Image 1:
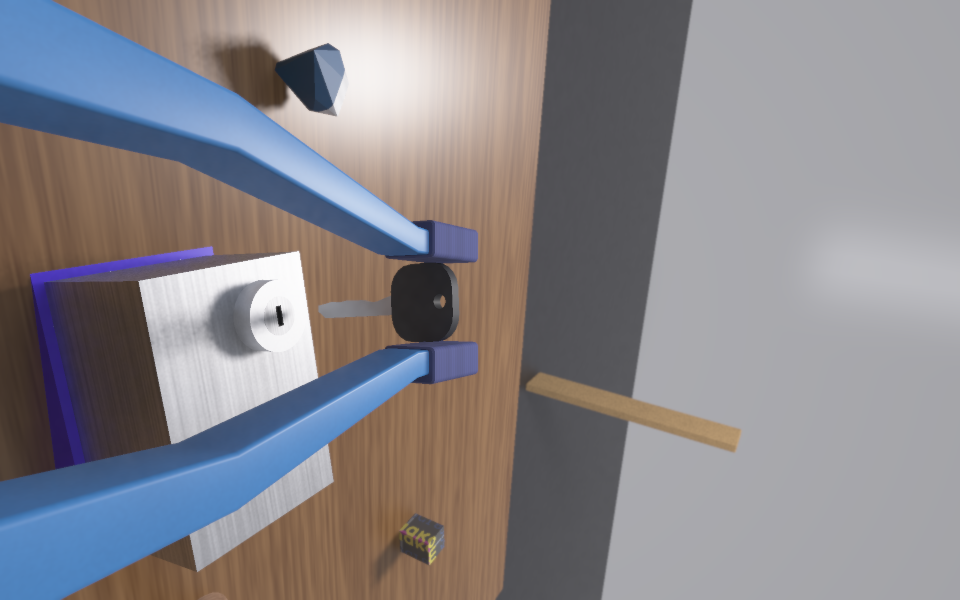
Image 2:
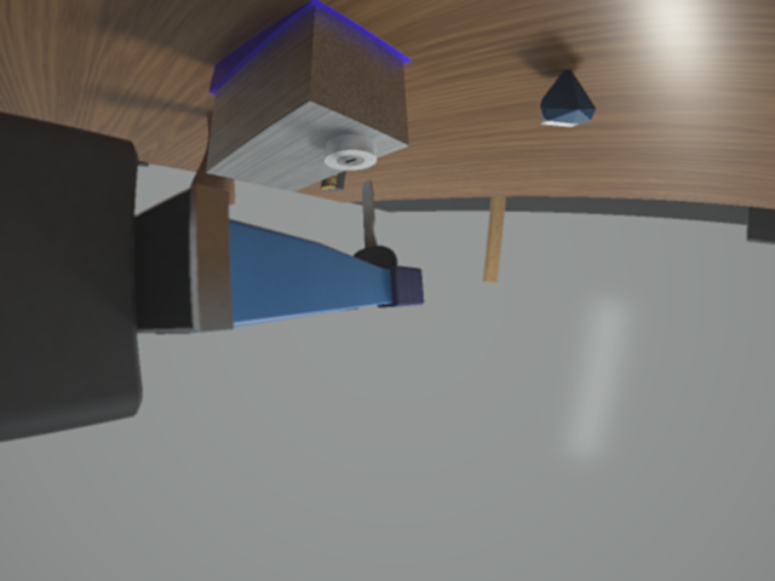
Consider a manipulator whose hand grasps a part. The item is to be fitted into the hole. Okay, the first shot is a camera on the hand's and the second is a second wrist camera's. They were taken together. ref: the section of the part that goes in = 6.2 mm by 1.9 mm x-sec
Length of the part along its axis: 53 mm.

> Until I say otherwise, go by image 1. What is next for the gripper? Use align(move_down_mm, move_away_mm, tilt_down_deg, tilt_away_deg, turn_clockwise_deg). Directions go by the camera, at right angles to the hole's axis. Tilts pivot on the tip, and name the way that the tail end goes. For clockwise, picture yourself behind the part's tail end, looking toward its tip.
align(2.6, -10.9, 3, 4, -12)
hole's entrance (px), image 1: [279, 315]
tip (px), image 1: [320, 308]
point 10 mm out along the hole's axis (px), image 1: [303, 316]
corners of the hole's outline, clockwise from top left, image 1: [275, 306], [280, 304], [283, 325], [278, 326]
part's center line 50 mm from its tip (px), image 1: [446, 301]
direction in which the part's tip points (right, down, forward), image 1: [-0.83, 0.05, 0.56]
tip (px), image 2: [368, 180]
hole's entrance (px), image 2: [350, 160]
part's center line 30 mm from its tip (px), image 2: [371, 244]
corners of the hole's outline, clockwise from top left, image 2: [343, 162], [354, 157], [357, 159], [347, 163]
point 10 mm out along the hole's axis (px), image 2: [350, 182]
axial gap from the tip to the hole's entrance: 6 mm
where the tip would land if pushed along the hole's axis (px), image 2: [368, 167]
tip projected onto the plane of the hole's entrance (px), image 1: [306, 308]

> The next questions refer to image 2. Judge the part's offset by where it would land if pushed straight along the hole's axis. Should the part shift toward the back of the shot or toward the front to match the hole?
Toward the front

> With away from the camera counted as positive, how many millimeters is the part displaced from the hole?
8 mm
